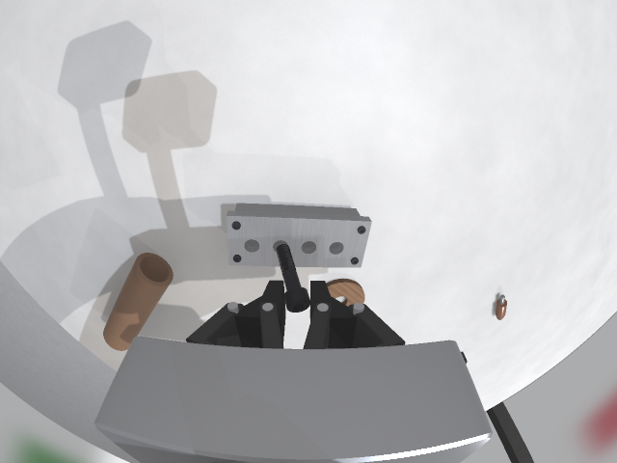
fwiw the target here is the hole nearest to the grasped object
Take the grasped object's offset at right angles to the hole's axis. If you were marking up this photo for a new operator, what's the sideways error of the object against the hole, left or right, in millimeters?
Right, 1.1 mm
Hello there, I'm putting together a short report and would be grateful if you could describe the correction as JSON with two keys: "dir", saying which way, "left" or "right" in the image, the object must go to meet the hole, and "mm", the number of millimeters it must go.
{"dir": "left", "mm": 1.1}
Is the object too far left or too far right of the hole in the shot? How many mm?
Right, 1.1 mm
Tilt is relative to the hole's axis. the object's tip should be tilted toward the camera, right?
no
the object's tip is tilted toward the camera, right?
yes
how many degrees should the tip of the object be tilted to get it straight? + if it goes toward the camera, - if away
-17°
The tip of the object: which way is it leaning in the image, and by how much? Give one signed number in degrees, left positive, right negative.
9°
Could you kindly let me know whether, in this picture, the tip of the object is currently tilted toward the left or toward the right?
The tip is tilted toward the left.
